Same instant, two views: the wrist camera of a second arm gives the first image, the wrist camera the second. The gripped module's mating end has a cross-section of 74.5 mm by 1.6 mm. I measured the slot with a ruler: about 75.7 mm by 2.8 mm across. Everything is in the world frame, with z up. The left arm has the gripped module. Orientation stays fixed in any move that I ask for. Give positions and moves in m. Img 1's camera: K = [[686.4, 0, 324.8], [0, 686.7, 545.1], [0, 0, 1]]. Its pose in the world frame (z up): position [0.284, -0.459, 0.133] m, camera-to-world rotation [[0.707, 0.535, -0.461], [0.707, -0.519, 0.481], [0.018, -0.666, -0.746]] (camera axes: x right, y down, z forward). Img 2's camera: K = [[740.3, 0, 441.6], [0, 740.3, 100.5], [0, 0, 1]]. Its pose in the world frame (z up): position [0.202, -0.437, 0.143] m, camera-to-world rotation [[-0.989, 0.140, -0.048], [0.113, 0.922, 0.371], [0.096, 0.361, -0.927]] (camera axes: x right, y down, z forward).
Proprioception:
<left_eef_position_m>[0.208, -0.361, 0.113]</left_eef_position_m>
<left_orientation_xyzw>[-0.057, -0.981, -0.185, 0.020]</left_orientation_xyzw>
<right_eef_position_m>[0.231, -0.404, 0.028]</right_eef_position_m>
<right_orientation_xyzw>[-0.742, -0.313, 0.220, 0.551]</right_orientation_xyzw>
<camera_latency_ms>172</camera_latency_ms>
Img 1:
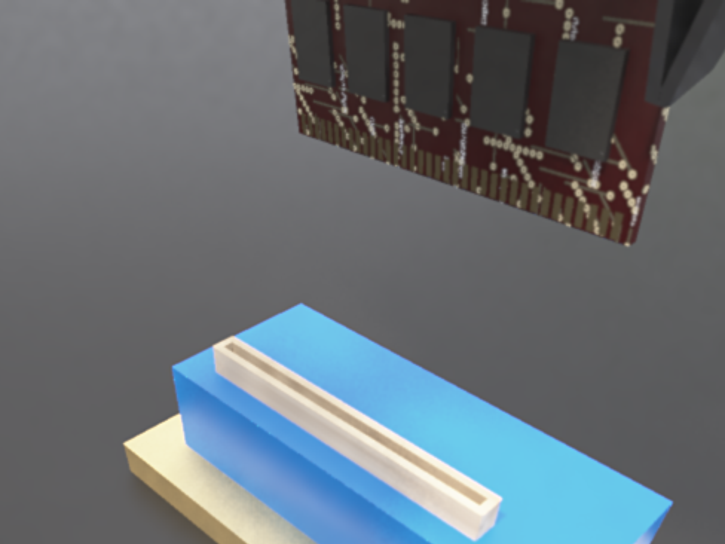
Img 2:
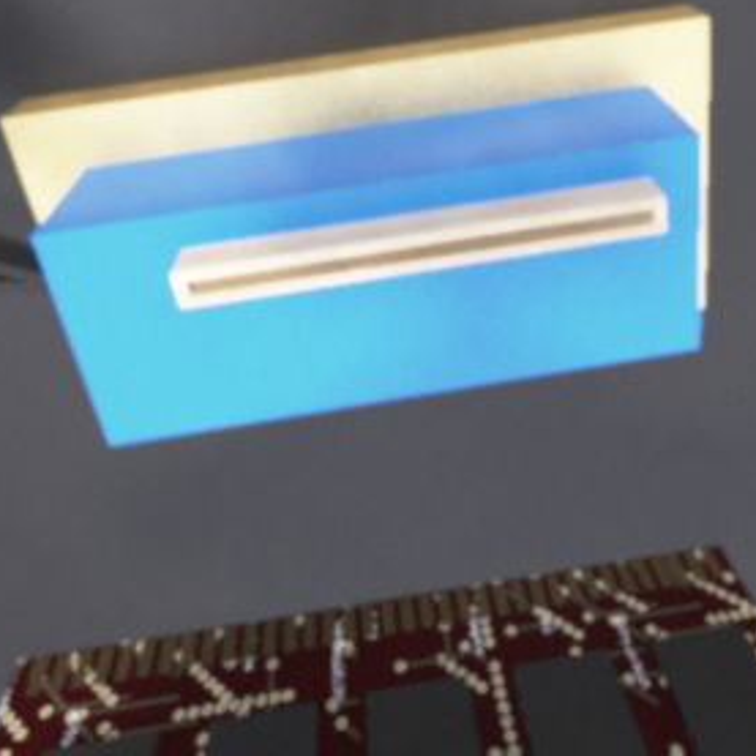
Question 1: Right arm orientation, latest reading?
[-0.742, -0.313, 0.220, 0.551]
